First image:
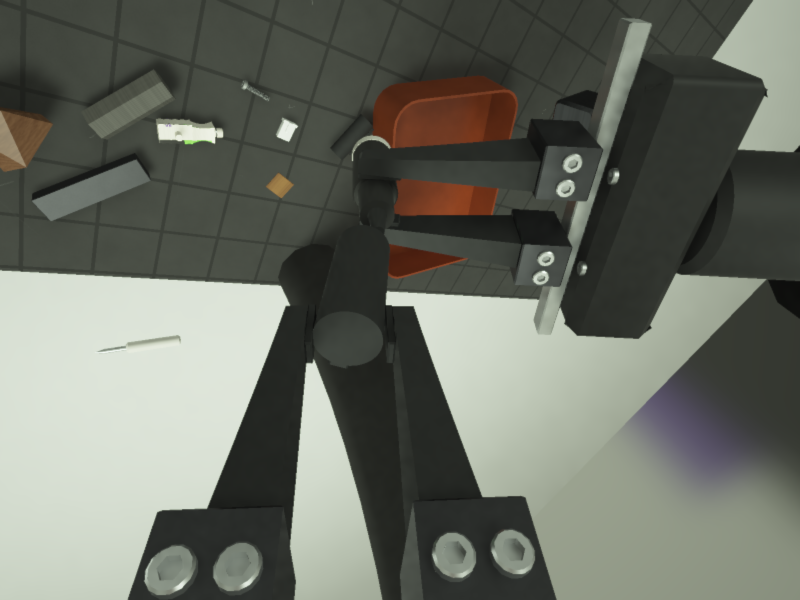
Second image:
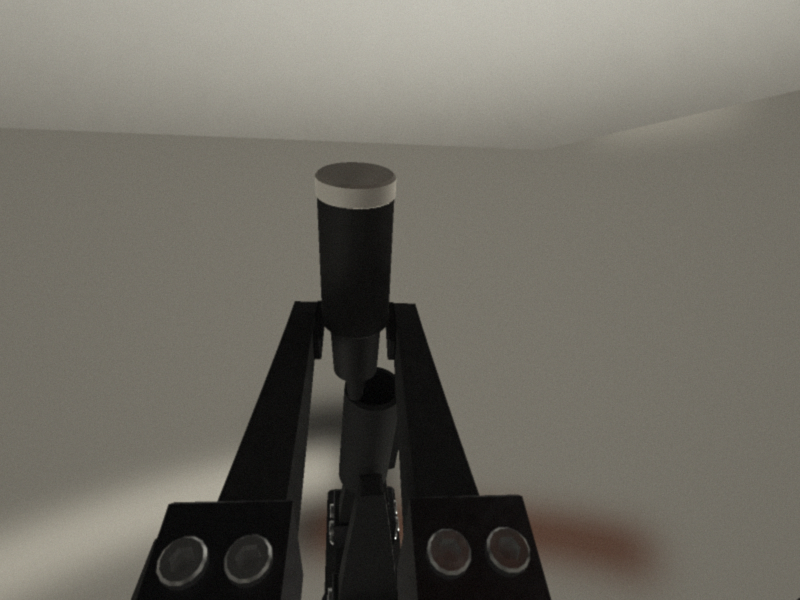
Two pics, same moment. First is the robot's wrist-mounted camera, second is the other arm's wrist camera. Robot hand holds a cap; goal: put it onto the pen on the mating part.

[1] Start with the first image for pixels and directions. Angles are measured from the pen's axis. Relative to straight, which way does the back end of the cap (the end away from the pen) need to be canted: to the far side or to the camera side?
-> Far side
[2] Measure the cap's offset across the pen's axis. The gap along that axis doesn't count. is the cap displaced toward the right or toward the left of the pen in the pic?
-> toward the left
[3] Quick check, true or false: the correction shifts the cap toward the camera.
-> True
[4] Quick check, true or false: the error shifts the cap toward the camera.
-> False
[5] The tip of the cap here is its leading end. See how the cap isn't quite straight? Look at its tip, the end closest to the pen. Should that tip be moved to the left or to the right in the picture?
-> Left
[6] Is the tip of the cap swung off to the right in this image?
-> Yes.
